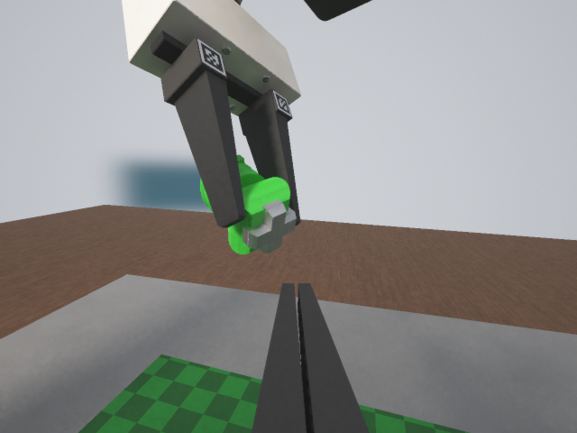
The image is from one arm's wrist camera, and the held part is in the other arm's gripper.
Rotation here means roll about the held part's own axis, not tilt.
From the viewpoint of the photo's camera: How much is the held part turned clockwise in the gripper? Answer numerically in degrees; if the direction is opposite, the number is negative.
-30
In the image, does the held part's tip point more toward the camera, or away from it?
toward
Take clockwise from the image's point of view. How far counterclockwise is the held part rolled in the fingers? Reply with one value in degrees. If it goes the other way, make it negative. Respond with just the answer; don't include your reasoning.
+30
